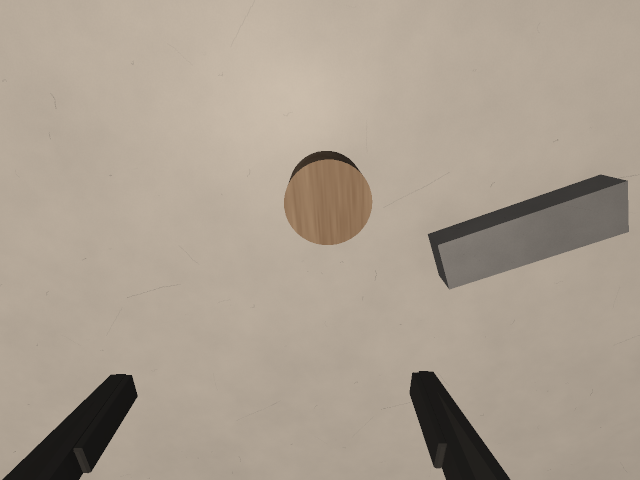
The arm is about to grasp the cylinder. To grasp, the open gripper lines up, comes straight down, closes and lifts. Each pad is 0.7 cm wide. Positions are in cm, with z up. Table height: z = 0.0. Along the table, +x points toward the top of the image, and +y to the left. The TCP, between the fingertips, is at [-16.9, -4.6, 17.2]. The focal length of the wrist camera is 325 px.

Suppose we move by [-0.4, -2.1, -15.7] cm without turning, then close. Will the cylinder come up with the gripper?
Yes

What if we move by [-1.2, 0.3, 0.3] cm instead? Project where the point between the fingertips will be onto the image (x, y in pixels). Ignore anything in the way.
[263, 431]

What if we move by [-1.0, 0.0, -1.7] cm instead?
[282, 364]

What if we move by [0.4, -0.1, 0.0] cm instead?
[277, 369]

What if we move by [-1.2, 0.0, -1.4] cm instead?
[281, 377]
